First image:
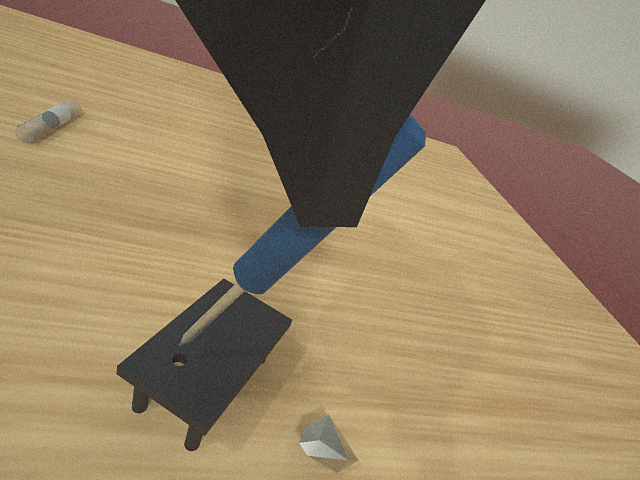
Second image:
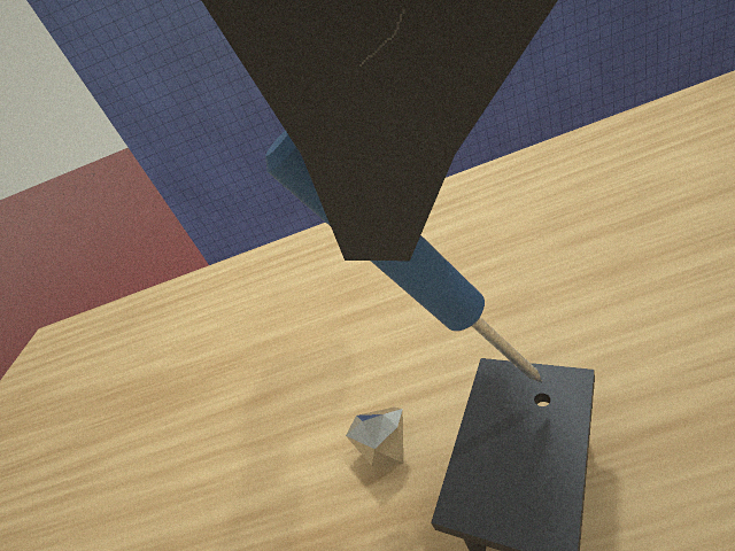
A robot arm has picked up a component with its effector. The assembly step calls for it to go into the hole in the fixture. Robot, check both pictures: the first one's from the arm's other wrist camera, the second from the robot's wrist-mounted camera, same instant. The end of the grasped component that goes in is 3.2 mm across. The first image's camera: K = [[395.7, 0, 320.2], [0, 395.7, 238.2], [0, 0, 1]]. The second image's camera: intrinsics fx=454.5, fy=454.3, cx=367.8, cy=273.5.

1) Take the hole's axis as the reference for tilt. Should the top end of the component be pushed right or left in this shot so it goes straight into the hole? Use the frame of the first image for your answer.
Left.
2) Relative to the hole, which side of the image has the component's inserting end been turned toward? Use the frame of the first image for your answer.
Left
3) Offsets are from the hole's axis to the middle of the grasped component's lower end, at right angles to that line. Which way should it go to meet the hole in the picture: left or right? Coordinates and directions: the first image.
Right
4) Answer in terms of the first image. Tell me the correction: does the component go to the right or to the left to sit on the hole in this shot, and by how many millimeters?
To the right, 0.8 millimeters
